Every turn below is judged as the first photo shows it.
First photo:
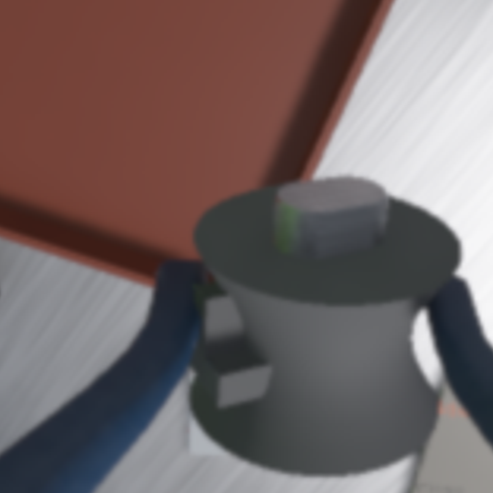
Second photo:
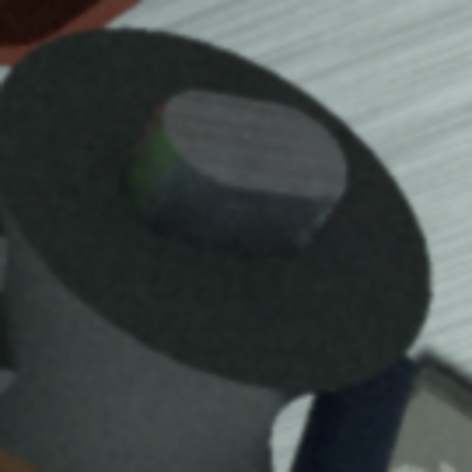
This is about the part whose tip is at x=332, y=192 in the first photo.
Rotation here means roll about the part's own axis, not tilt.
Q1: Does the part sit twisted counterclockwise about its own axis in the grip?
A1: yes
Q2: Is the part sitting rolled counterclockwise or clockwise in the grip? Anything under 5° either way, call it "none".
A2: counterclockwise
